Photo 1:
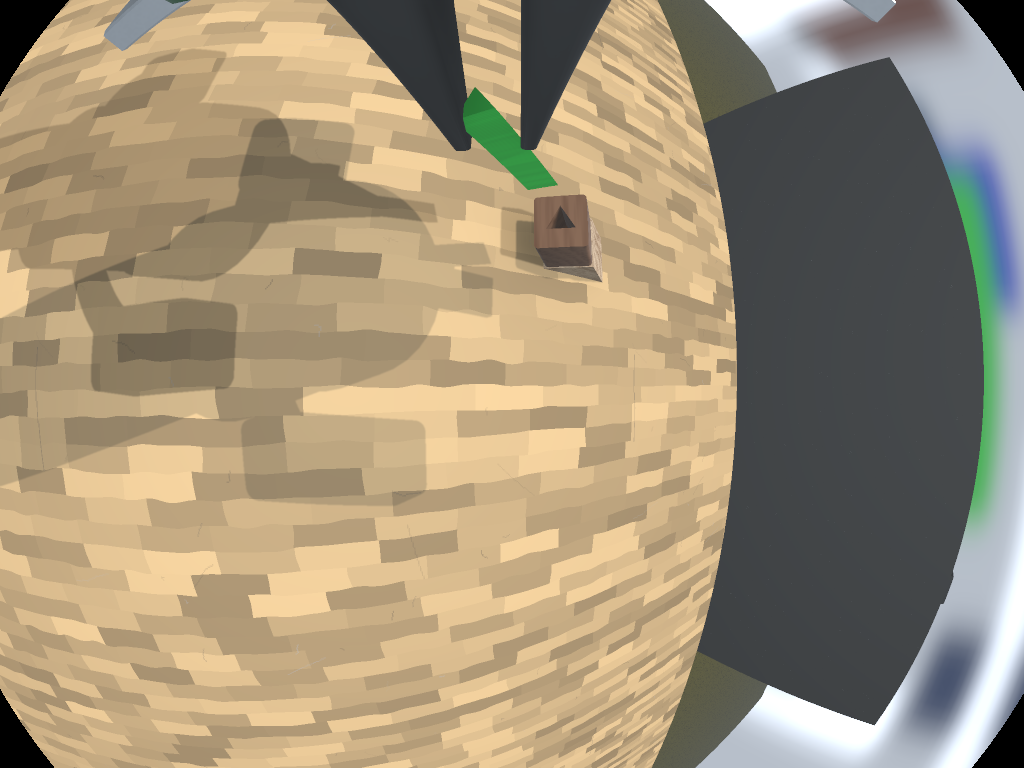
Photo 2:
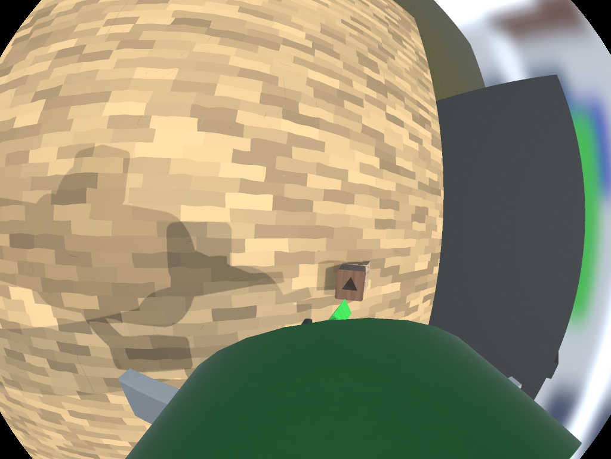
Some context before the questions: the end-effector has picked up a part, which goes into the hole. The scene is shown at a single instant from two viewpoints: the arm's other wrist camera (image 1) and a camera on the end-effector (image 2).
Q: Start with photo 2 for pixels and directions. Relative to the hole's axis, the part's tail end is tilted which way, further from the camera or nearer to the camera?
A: Further

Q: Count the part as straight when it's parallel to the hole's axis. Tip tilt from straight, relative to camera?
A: 6.2° toward the camera.

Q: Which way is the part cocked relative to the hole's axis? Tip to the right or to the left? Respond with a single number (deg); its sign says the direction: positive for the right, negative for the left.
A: 8.4

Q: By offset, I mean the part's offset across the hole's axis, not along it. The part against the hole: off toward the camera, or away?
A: away

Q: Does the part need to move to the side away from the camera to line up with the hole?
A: No
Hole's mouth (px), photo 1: (560, 220)
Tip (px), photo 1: (542, 179)
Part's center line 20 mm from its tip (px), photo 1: (513, 146)
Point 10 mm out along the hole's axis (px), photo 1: (556, 208)
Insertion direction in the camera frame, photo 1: [0.25, -0.02, 0.97]
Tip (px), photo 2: (344, 307)
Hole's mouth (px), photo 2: (350, 285)
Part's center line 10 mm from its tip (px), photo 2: (338, 315)
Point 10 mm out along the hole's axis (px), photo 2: (348, 289)
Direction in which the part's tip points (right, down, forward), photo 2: [0.42, -0.10, 0.90]
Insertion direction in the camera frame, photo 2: [0.27, -0.04, 0.96]
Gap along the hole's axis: 34.7 mm
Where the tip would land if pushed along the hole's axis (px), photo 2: (349, 289)
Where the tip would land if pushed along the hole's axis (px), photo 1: (560, 227)

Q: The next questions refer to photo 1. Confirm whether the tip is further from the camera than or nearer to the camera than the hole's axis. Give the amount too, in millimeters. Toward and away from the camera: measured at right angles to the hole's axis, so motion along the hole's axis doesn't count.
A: Nearer, 2.8 mm

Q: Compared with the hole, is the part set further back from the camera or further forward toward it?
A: Further forward
